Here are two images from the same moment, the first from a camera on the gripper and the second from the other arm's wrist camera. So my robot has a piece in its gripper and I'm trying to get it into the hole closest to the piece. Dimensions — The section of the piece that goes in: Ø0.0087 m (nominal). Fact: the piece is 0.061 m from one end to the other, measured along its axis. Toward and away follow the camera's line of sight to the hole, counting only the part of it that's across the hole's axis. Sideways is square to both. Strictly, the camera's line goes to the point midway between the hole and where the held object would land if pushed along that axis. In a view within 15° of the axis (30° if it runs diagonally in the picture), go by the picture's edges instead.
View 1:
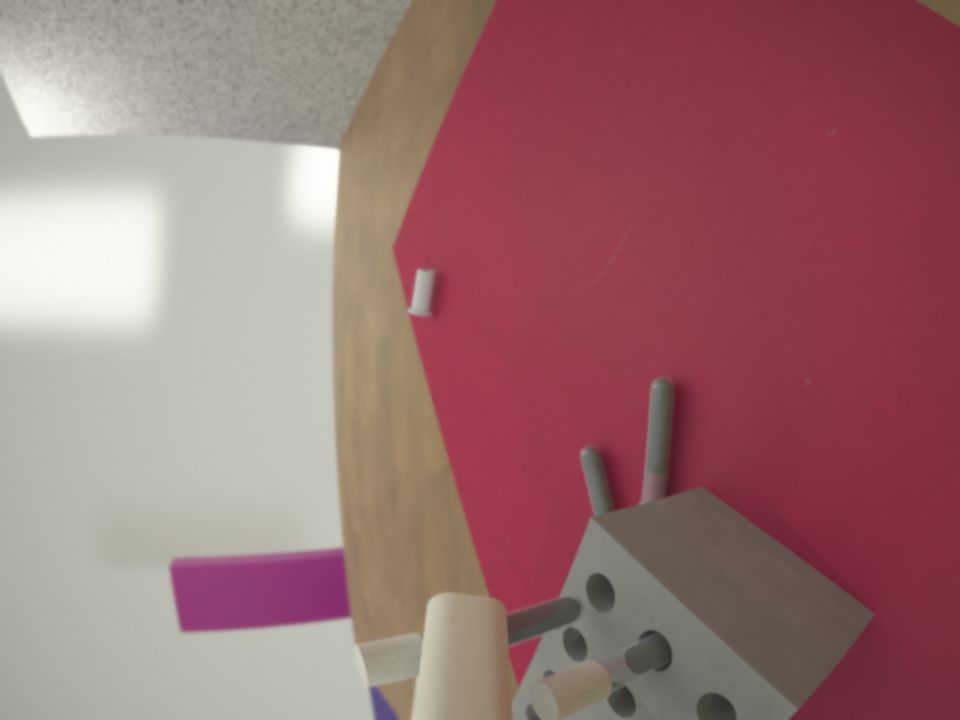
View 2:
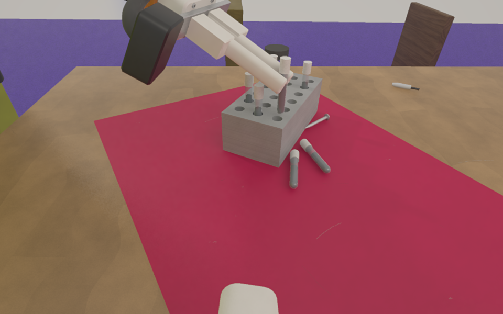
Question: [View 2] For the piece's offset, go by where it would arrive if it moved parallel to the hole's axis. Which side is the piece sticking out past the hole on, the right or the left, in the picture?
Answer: right

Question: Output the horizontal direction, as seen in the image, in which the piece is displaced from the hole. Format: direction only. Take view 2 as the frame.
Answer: right

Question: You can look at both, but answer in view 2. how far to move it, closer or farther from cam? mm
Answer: closer, 3.9 mm

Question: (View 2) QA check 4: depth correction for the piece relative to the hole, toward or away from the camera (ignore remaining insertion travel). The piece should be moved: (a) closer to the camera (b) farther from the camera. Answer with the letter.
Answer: a

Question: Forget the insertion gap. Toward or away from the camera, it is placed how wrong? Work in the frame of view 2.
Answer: Too far away from the camera
